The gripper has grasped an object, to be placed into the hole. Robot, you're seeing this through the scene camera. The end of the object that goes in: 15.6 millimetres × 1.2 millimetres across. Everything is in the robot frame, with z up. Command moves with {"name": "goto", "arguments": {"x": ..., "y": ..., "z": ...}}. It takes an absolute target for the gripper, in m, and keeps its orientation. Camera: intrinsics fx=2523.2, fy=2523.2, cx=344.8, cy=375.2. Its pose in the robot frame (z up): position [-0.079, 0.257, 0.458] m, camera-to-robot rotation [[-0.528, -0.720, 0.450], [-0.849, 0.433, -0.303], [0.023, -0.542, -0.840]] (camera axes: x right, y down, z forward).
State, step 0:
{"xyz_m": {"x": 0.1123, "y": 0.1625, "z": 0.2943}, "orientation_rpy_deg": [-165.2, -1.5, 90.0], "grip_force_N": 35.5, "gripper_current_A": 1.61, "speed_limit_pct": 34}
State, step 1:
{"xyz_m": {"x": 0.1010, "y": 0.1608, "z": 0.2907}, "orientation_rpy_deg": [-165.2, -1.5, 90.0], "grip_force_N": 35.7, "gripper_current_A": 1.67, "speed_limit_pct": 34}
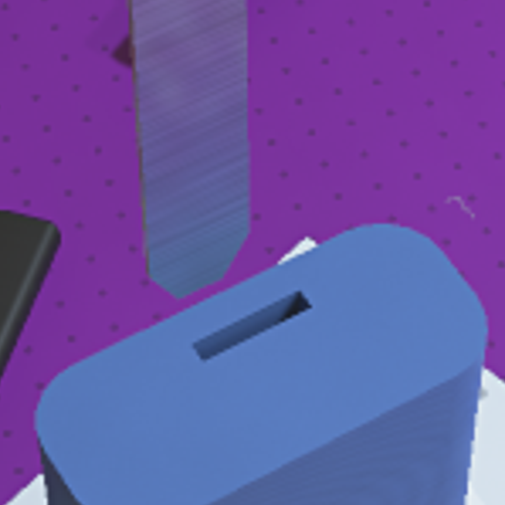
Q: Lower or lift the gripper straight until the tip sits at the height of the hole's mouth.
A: {"name": "goto", "arguments": {"x": 0.1010, "y": 0.1608, "z": 0.2852}}
